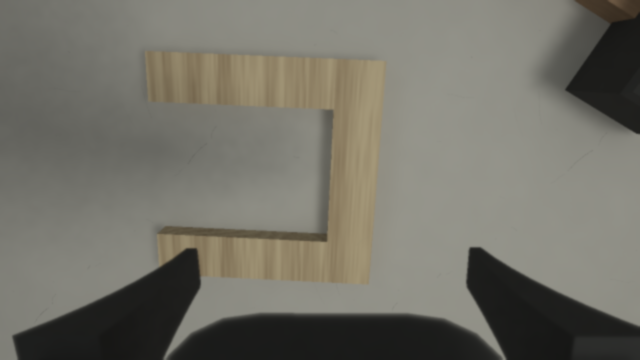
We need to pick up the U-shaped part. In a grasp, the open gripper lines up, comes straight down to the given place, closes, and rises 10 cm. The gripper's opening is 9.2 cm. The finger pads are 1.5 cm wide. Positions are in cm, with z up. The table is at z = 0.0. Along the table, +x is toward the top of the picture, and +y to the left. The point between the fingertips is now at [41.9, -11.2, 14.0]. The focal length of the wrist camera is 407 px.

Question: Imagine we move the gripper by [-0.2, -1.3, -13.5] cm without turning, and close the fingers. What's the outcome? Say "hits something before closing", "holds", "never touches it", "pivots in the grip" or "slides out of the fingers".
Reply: holds
